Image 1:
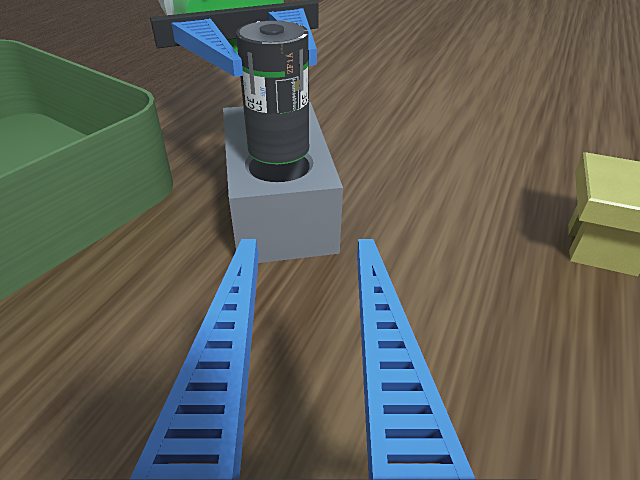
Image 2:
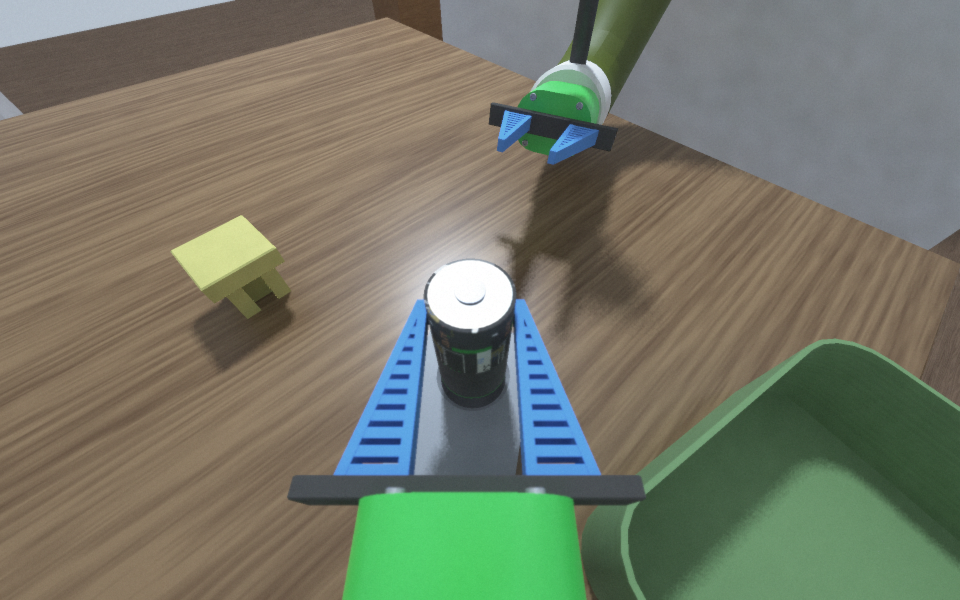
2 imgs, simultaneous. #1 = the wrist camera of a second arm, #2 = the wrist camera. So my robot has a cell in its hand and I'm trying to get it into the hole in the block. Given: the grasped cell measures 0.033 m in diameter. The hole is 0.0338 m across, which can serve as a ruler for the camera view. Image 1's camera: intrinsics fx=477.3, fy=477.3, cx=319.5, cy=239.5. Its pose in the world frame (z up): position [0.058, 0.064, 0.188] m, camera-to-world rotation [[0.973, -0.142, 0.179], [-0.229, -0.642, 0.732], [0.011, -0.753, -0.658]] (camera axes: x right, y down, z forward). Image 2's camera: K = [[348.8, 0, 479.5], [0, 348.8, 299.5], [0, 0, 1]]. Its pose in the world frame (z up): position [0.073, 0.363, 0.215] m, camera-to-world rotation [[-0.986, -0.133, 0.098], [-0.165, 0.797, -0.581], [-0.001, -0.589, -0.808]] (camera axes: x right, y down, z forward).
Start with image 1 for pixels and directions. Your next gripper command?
It's lined up and straight, so guide it straight in.
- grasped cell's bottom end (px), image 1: (278, 148)
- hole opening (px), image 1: (279, 162)
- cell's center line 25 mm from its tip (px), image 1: (276, 105)
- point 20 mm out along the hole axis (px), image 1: (277, 130)
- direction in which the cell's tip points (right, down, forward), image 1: [-0.01, 0.76, 0.65]
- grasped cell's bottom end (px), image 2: (472, 366)
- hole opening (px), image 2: (473, 374)
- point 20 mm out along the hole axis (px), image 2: (472, 356)
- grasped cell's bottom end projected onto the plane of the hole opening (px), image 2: (473, 373)
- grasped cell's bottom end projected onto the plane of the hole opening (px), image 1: (279, 163)
